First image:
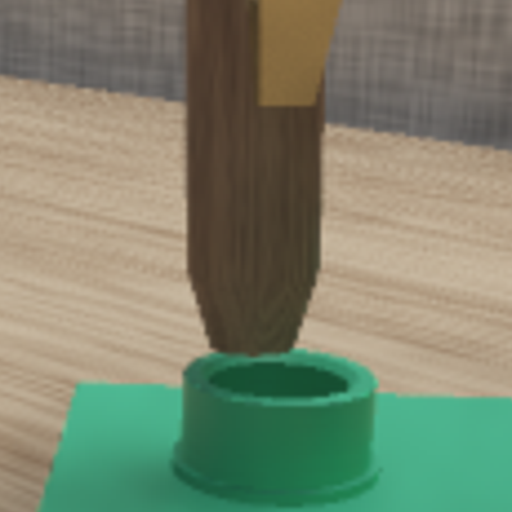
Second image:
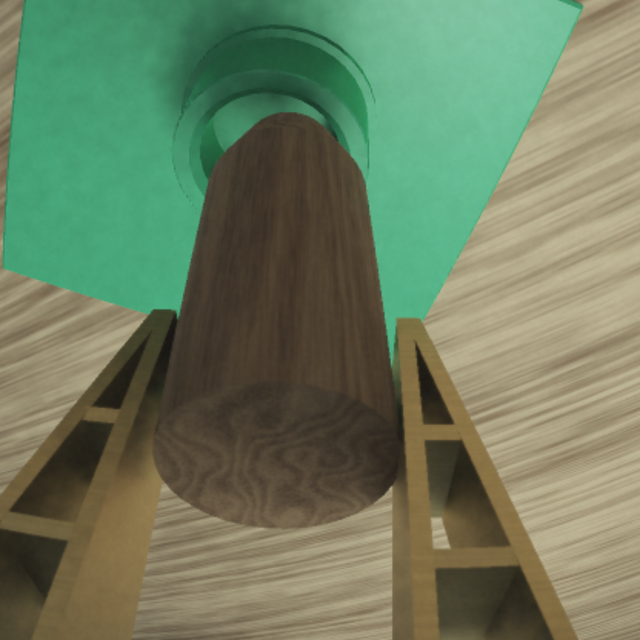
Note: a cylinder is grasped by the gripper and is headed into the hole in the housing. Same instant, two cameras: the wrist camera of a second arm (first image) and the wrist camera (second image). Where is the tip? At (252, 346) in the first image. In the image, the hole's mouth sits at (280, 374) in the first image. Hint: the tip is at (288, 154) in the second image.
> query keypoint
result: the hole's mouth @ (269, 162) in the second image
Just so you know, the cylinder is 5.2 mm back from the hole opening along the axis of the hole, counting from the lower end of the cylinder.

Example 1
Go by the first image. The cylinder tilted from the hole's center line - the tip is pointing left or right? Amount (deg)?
2° right
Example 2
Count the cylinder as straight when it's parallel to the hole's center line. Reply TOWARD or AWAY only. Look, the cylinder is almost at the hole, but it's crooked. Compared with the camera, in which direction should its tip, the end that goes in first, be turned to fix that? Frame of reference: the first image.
AWAY
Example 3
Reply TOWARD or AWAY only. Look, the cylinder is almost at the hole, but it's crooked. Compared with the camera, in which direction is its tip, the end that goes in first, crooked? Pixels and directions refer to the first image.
TOWARD
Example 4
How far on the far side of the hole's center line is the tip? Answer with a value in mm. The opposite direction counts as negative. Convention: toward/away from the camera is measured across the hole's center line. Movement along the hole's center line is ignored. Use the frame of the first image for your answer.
+3
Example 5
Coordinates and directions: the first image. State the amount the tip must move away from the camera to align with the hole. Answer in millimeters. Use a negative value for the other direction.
-3
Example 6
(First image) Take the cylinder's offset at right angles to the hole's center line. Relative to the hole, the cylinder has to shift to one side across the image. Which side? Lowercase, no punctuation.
right
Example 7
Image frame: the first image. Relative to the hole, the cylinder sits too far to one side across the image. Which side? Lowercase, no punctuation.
left
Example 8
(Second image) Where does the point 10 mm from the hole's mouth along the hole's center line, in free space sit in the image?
(263, 188)
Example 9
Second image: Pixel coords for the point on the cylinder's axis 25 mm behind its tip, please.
(285, 223)
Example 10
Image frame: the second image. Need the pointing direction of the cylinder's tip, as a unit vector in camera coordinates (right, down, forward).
[0.01, -0.51, 0.86]
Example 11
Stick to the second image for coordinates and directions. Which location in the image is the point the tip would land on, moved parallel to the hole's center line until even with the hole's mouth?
(290, 141)
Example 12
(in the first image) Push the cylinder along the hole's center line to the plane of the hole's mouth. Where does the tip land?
(250, 369)
